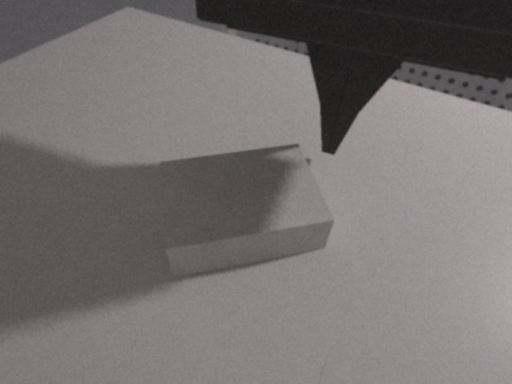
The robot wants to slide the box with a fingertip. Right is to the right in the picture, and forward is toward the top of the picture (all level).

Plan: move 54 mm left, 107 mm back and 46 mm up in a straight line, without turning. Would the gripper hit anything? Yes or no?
Yes
